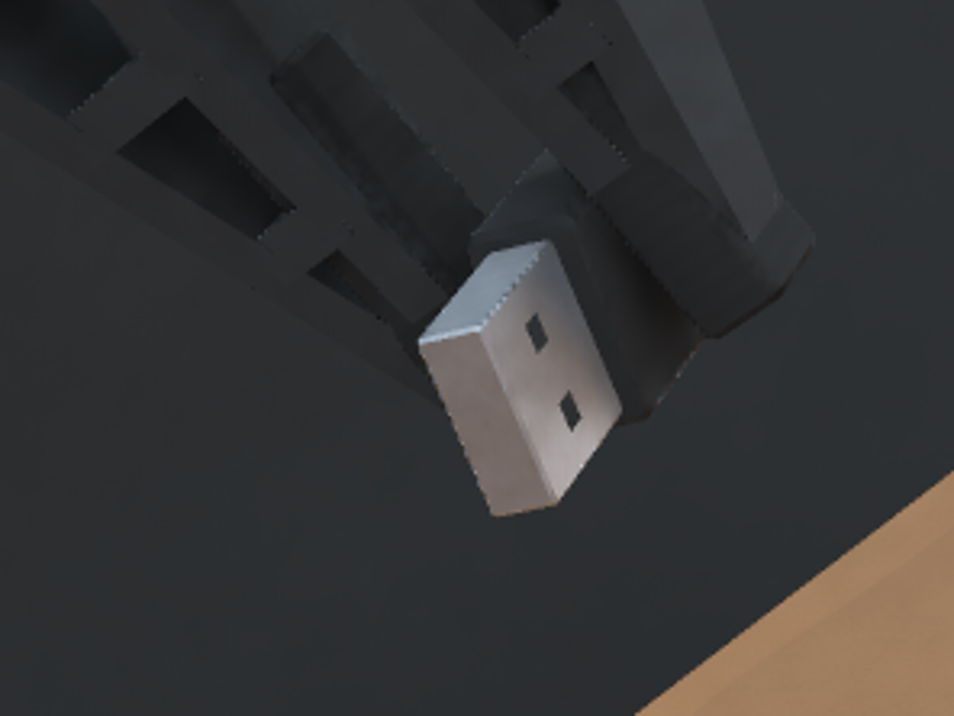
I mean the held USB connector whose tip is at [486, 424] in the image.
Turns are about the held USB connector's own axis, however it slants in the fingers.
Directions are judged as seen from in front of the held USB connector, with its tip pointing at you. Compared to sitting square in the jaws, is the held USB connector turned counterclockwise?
No
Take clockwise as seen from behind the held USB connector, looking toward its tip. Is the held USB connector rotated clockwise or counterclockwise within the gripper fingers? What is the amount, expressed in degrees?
20° counterclockwise
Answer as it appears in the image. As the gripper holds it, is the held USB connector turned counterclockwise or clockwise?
Clockwise
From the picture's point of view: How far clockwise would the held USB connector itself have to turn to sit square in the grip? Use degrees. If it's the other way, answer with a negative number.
-20
